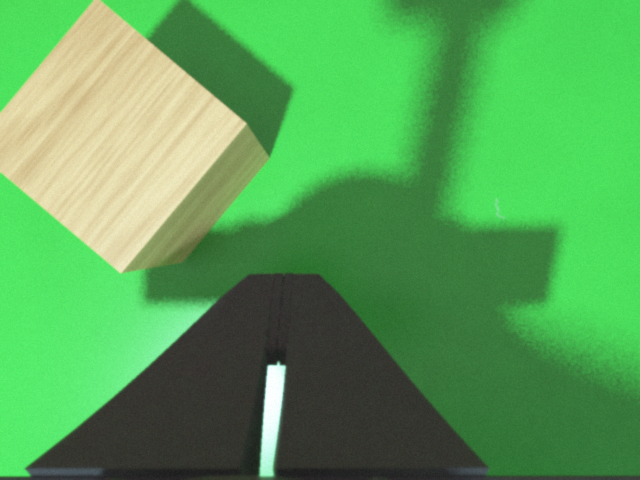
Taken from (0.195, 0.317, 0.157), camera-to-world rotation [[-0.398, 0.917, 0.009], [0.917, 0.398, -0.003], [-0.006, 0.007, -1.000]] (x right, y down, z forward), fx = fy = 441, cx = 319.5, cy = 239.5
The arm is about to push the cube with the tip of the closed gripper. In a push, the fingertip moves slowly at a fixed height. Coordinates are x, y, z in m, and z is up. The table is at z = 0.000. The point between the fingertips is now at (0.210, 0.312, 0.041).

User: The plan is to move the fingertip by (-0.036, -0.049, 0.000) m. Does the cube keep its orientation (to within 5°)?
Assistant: No.

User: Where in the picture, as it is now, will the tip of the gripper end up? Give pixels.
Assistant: (168, 80)

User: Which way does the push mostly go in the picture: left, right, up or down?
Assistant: up

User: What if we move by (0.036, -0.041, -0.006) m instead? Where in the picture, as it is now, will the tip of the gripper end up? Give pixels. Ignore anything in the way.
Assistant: (98, 336)

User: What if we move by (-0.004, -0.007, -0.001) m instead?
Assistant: (268, 257)
